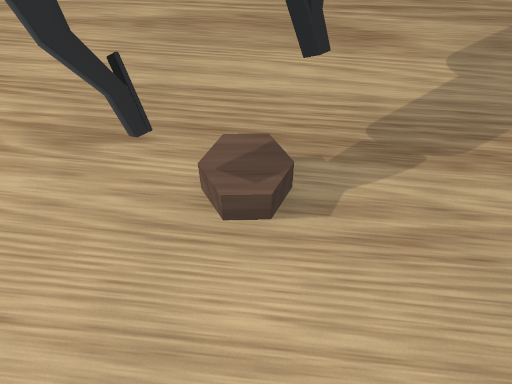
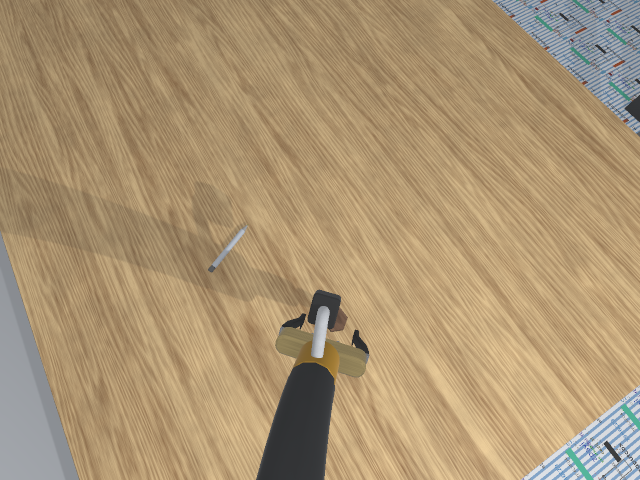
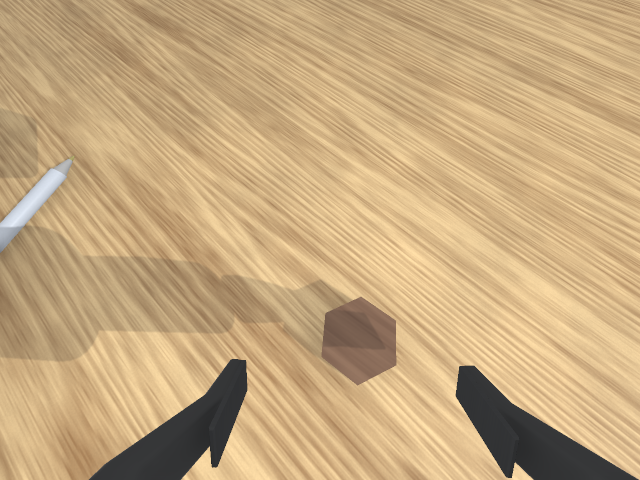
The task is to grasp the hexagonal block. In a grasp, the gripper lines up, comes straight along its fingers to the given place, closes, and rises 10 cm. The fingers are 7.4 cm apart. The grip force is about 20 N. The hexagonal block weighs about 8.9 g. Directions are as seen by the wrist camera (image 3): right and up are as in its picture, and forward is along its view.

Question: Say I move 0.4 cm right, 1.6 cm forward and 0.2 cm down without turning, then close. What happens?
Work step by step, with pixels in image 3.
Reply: Open fingertips: (267, 359) and (446, 364)
Their height above the table: 2.3 cm
Way in: clear.
Between the pads: nothing. They close 0.5 cm short of it.
Answer: The fingers miss it, and close on air.
